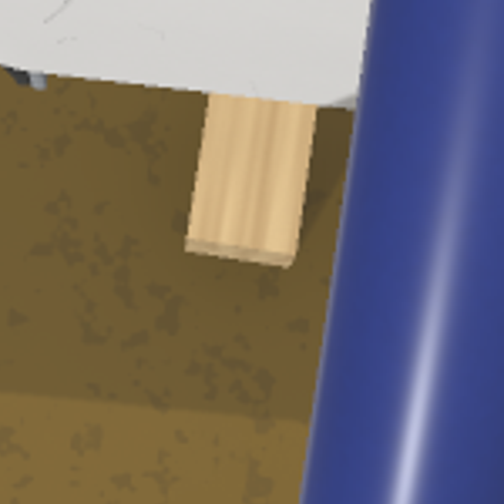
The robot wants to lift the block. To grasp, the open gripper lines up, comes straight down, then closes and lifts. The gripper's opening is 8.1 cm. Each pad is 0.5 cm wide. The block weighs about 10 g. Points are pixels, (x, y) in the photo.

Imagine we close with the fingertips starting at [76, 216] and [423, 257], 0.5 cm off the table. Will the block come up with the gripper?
Yes.
